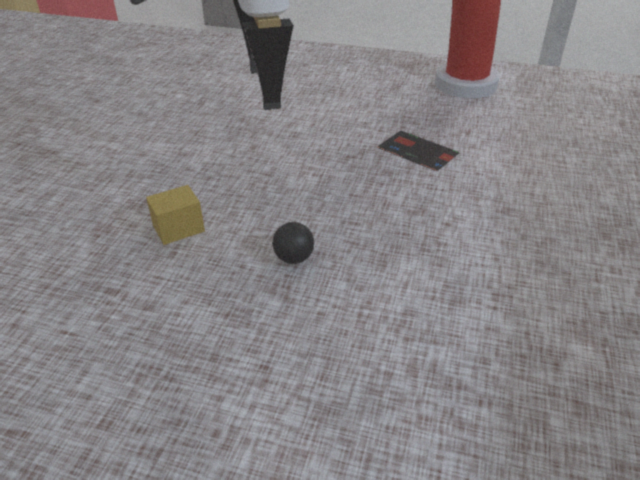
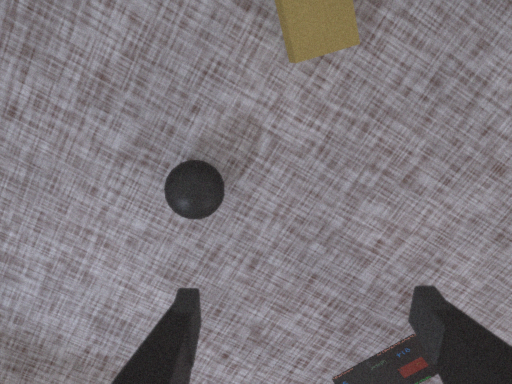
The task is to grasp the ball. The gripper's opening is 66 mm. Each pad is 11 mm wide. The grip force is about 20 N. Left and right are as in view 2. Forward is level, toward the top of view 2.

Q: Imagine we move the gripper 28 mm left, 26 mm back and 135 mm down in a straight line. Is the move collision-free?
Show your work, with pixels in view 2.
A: Path of the gripper's tip: [306, 304] to [235, 209]
Height above the table: 149 mm to 14 mm
After 116 mm, a finger hits the ball at [186, 208].
Answer: No
